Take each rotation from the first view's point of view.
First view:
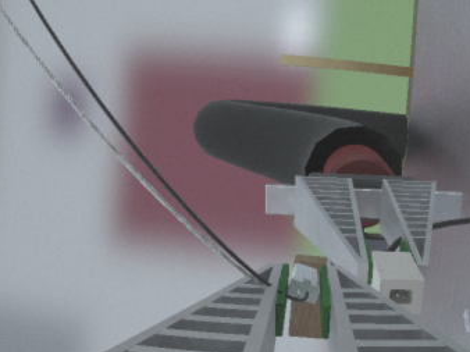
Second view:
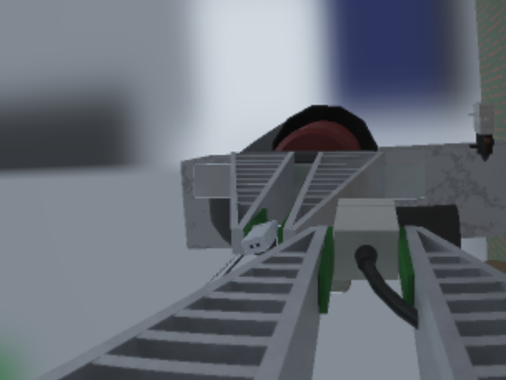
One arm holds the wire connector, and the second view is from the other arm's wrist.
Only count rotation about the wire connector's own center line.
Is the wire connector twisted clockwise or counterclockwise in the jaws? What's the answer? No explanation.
Clockwise
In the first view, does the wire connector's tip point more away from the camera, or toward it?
Away
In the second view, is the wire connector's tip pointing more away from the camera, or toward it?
Toward
